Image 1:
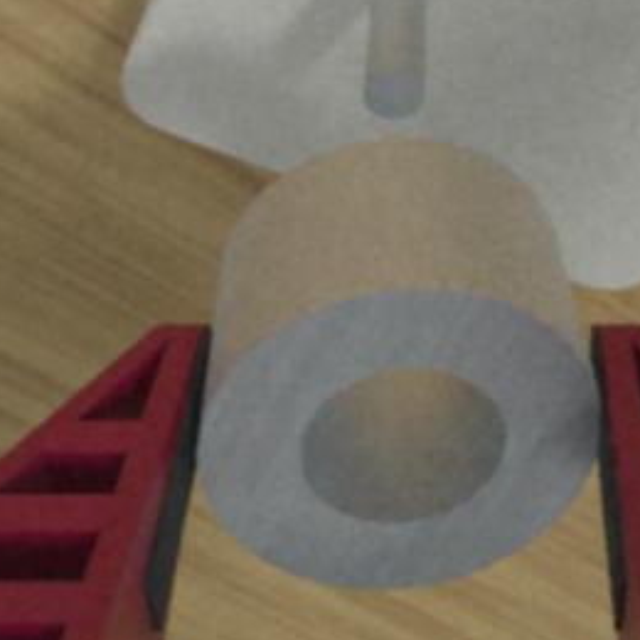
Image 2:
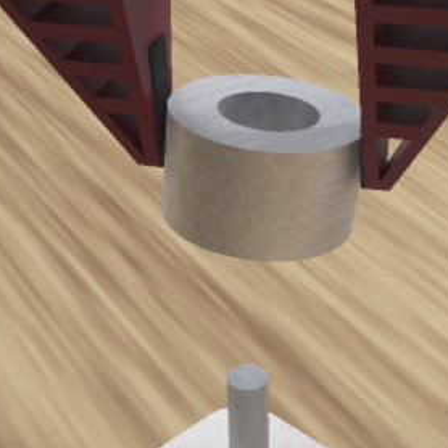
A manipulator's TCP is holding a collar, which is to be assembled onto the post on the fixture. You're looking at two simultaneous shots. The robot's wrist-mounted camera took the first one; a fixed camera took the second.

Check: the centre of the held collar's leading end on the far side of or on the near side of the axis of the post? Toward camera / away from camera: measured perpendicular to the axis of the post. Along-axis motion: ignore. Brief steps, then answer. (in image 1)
Image 1: leading end at [392, 276], post at [394, 95]
Image 2: leading end at [257, 215], post at [247, 376]
Let g be the gap along the axis, d the offset away from image 1's camera, and s the offset to the right in image 1
s ≈ 0.8 mm
In image 1 it looks 17.2 mm out along the axis: 0.64 g + 0.77 d = 17.2
In image 2 it looks 27.8 mm out along the axis: 0.78 g - 0.59 d - 0.23 s = 27.8
Solving: g = 32.4 mm, d = -4.6 mm
=> near side
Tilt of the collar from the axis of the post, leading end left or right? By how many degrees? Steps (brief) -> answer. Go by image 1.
Leading end at [392, 276]
10 mm back along its center line: [398, 358]
If it were straight, that would be at [388, 366]
The difference has a component of 8.8 px right
At about 11.14 px/mm, that's 8.8 / 11.14 = 0.8 mm
Its tail end leans asin(0.8 / 10) = 5° that way, so its leading end points left
=> 5° left
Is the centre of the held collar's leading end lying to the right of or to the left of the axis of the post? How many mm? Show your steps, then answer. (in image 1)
Leading end at [392, 276], post at [394, 95]
Gap along the axis ≈ 32.5 mm
Pushed straight on, it lands at [402, 65]
Its miss has a component of 6.5 px right
Scale that way ≈ 8.04 px/mm
Offset = 6.5 / 8.04 = 0.8 mm
=> 0.8 mm right
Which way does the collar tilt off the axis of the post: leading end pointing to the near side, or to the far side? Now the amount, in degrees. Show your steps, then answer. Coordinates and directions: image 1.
If it were straight, the collar would be seen about 48° from end-on
It's seen about 43° from end-on
Its tail end leans 48 - 43 = 5° to the near side, so its leading end points to the far side
=> 5° to the far side
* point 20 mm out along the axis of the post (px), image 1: [387, 216]
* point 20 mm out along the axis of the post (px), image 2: [245, 288]
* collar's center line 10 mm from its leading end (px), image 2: [263, 162]
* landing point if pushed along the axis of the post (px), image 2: [260, 362]
